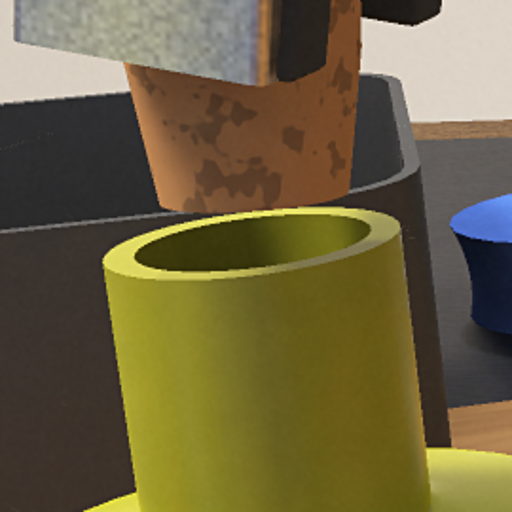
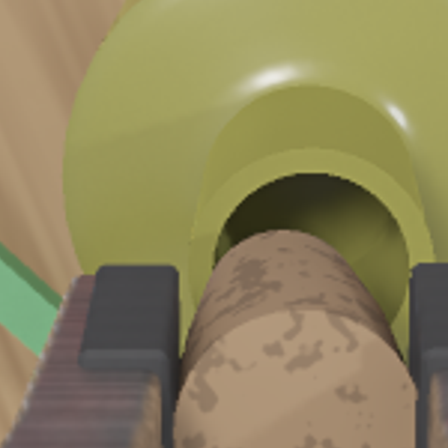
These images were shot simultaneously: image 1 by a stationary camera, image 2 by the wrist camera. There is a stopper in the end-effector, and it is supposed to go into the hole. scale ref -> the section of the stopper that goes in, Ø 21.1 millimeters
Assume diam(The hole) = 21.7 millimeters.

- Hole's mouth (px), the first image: (254, 241)
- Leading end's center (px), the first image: (255, 196)
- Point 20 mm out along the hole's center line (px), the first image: (227, 34)
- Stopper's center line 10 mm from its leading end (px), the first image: (247, 90)
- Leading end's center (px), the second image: (282, 306)
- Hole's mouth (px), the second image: (311, 269)
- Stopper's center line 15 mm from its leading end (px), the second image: (290, 369)
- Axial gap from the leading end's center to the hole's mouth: 5 mm
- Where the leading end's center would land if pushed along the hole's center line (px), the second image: (282, 288)
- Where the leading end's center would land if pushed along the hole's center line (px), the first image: (262, 249)
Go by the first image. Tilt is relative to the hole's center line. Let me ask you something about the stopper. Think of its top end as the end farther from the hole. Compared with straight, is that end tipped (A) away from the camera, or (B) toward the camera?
A
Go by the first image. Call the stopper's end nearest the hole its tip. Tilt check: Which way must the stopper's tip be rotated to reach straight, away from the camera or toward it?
The tip must be rotated 3° away from the camera.
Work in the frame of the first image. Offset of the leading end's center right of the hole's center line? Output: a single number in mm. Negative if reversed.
1
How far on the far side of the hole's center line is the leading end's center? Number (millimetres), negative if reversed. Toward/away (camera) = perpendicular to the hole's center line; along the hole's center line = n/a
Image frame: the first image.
-4
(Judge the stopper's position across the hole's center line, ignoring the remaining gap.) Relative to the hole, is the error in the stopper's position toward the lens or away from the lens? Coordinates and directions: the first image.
Toward the lens
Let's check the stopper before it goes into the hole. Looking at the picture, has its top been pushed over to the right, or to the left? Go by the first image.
Right
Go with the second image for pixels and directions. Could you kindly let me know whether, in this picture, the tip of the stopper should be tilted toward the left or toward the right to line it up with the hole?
The tip should be tilted toward the right.
